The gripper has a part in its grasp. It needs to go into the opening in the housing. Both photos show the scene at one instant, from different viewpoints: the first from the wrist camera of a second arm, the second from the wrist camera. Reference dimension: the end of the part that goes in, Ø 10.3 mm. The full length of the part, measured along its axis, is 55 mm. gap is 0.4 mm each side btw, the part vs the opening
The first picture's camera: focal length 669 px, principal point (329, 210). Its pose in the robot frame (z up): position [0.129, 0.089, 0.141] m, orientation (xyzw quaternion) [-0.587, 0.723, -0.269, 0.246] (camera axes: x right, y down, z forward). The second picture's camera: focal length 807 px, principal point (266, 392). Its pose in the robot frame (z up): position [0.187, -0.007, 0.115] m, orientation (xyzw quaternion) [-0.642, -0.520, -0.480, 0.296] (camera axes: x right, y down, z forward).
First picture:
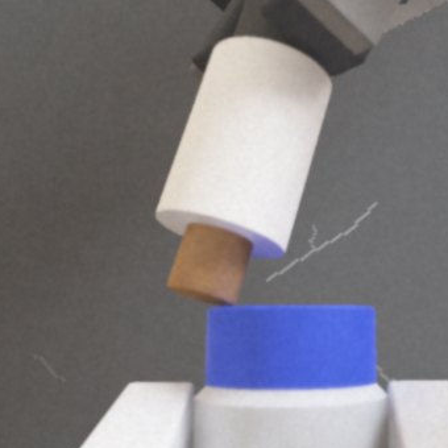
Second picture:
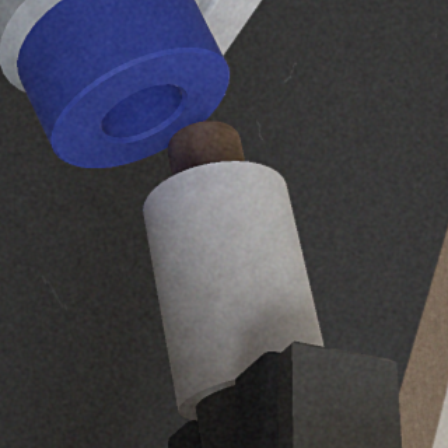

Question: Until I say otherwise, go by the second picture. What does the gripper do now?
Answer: Swing the part's back end 13° right and 11° away from the camera, pivoting on its tip. Move the part 5.4 mm left and 12.0 mm towards the camera. Then push it straight in.
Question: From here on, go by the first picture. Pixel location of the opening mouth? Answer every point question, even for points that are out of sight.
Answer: (291, 307)
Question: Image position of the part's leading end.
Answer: (200, 297)
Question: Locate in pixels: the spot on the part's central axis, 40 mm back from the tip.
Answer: (275, 62)
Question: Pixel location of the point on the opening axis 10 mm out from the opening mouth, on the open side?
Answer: (292, 239)
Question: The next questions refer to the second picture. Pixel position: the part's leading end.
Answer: (203, 142)
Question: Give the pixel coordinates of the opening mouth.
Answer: (144, 115)
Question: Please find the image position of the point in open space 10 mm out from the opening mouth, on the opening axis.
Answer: (177, 184)
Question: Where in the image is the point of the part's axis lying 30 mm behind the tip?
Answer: (243, 341)
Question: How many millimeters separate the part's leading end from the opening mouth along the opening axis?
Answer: 1.6 mm
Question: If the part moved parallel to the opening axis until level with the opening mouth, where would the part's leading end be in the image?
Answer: (198, 132)
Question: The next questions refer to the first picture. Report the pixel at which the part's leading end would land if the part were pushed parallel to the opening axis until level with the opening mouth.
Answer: (200, 308)
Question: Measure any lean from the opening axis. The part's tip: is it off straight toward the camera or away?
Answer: Toward, by 7°.
